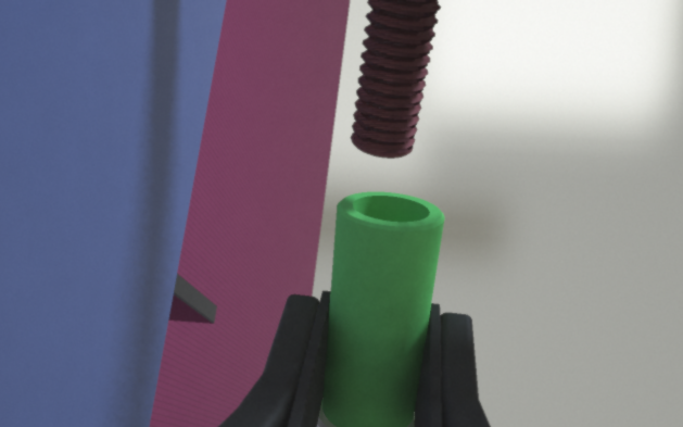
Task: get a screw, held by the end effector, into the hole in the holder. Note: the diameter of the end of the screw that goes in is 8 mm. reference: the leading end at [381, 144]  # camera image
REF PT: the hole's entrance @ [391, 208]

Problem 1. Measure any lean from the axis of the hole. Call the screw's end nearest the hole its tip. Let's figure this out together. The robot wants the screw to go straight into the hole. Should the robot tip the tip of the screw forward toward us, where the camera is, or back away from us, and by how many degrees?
Forward toward us, 11 degrees.

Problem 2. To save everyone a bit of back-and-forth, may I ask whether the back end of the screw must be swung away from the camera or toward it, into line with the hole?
Away

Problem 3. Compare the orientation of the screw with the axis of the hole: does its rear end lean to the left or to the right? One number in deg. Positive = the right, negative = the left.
3

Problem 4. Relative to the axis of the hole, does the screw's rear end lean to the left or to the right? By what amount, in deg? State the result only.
right, 3°

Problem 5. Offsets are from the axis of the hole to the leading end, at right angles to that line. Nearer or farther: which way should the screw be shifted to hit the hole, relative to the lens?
Nearer
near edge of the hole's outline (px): [390, 221]
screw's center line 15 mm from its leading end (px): [402, 15]
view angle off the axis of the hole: 71°
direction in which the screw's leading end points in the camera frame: [-0.15, 0.76, 0.63]

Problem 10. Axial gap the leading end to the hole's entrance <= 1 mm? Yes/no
no
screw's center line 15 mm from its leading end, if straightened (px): [395, 10]
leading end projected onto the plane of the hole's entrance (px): [376, 198]
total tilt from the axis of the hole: 11°
